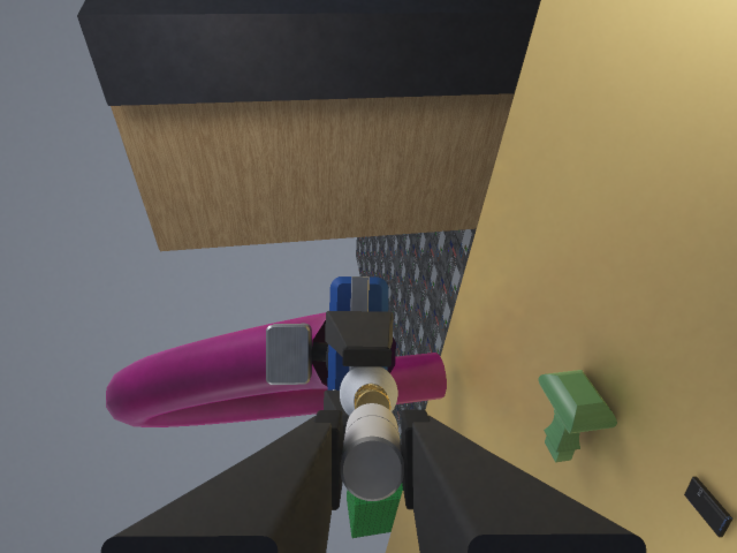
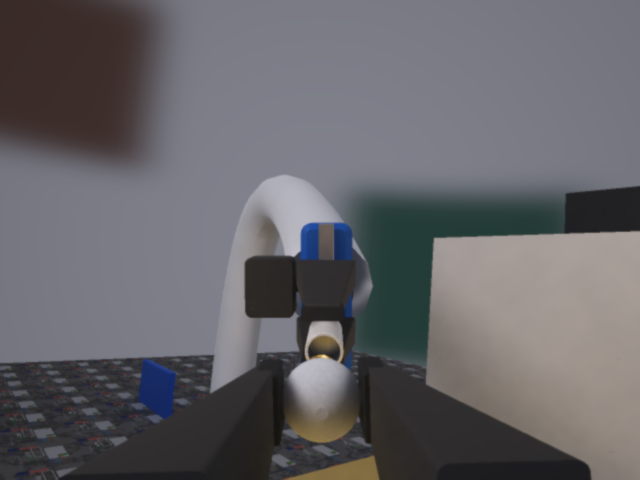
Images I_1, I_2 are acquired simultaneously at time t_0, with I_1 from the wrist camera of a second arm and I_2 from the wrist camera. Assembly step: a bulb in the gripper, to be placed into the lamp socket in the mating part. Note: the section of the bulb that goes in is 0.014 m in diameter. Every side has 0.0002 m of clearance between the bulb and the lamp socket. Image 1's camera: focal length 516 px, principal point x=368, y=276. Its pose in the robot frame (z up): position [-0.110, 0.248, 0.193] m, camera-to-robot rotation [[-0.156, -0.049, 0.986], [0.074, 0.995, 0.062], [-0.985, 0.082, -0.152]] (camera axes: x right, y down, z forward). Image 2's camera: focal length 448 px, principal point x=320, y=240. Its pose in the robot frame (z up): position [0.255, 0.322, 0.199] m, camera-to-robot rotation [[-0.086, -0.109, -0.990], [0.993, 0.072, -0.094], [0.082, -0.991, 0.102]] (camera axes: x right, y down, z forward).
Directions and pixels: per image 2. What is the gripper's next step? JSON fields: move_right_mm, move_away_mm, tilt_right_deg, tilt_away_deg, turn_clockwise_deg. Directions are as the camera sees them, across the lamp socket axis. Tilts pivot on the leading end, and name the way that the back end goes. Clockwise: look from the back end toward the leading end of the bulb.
{"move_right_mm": 0.7, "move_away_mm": -0.5, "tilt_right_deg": -2, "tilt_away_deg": 4, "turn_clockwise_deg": 0}
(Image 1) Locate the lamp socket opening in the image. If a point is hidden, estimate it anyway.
x=372, y=428
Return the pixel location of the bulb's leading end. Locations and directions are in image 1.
x=373, y=408
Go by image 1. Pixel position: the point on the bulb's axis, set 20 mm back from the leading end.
x=370, y=397
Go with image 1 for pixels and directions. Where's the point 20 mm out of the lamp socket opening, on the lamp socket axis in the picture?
x=371, y=412
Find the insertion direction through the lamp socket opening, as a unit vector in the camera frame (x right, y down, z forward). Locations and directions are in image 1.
[0.00, 0.00, -1.00]
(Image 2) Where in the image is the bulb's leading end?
x=320, y=372
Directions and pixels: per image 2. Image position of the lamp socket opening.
x=324, y=351
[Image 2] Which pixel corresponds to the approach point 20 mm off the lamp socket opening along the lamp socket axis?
x=322, y=367
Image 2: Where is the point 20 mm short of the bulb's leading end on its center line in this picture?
x=321, y=389
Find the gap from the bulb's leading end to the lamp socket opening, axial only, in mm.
24.4
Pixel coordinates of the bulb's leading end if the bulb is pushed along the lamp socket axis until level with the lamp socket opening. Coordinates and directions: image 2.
x=322, y=353
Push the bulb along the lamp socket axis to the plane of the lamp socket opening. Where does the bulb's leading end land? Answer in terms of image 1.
x=373, y=426
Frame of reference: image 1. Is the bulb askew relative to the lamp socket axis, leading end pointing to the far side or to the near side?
Near side
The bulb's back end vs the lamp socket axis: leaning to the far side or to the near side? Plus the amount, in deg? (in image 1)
2° to the far side
